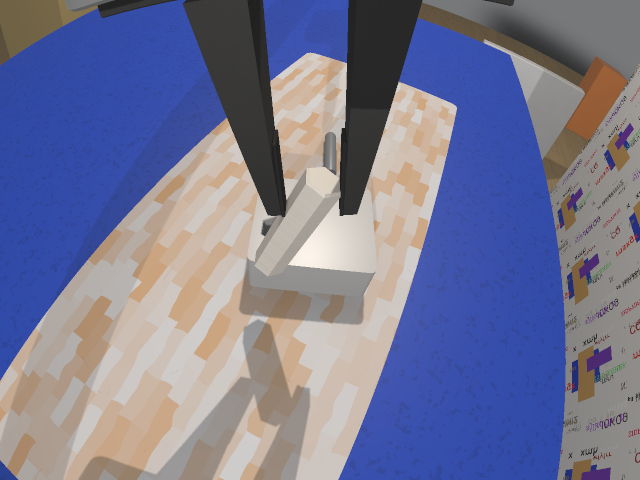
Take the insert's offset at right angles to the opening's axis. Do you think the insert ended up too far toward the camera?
Yes
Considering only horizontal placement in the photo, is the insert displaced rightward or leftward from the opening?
It's displaced leftward.
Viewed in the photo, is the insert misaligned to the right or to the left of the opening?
Left
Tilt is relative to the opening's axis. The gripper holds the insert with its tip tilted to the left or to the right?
The tip is tilted to the left.
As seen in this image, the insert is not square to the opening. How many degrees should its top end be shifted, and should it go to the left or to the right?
18 degrees, to the left
